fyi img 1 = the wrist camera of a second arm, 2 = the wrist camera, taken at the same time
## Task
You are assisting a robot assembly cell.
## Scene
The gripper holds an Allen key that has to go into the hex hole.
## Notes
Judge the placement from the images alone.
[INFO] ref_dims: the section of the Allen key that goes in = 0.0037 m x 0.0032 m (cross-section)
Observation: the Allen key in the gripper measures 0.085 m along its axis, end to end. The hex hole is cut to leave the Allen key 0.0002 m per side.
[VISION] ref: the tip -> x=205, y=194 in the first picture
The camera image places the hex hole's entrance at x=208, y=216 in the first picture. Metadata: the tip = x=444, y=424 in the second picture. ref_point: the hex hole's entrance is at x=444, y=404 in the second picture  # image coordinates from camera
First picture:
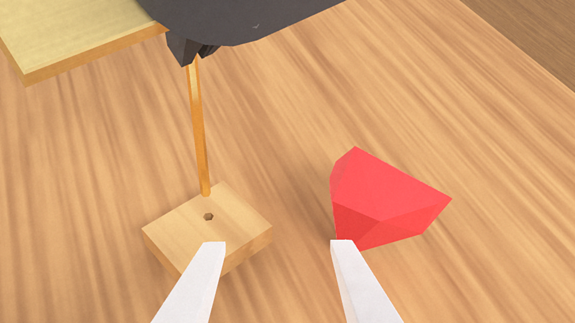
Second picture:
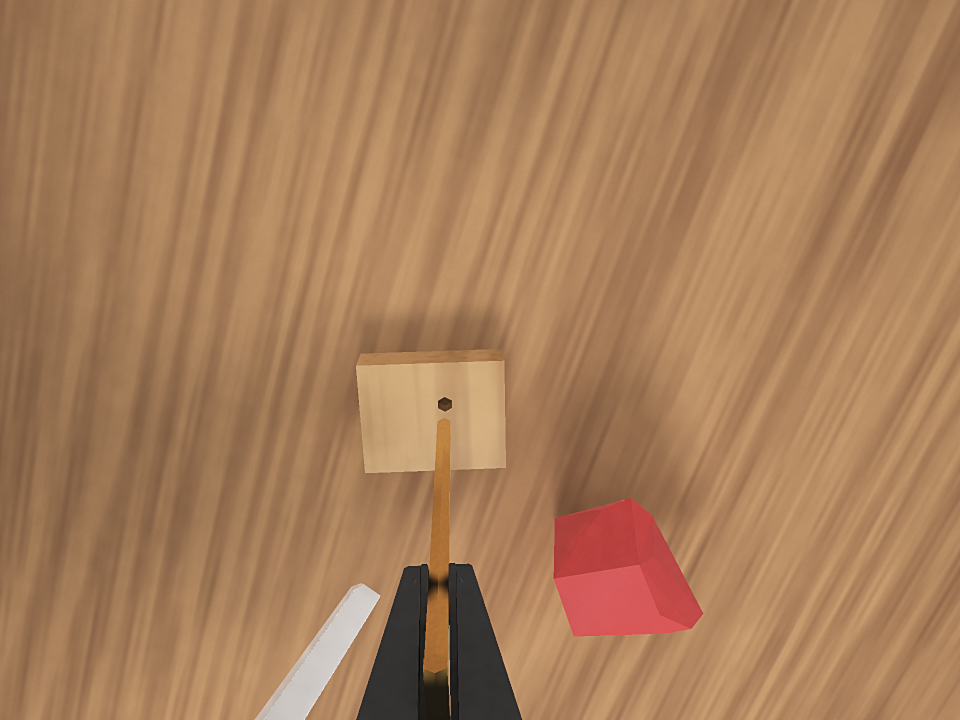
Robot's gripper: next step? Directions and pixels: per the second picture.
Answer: It's lined up and straight, so slide it straight in.
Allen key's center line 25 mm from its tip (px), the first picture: x=200, y=143
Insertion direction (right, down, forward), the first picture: [-0.03, 0.71, 0.70]
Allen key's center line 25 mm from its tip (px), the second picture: x=442, y=471
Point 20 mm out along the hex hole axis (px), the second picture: x=443, y=436
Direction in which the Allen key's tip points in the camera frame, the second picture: [-0.03, -0.31, 0.95]
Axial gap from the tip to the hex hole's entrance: 12.8 mm
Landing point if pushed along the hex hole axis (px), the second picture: x=444, y=404
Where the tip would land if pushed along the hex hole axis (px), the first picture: x=208, y=216
